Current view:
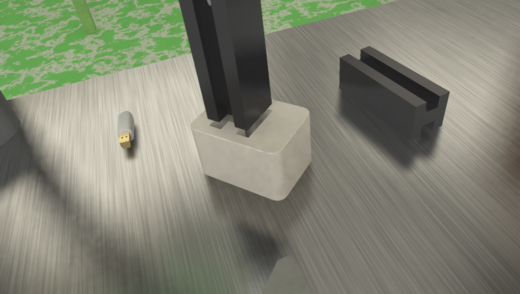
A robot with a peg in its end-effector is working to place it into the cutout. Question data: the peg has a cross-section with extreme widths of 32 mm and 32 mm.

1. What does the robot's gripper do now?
It's lined up and straight, so push it straight in.
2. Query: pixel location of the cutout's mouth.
[241, 117]
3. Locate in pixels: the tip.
[240, 111]
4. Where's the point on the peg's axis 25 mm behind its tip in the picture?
[234, 79]
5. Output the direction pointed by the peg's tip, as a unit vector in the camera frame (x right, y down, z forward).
[0.11, 0.75, 0.66]
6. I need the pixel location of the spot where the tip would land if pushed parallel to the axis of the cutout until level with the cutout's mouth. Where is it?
[241, 117]
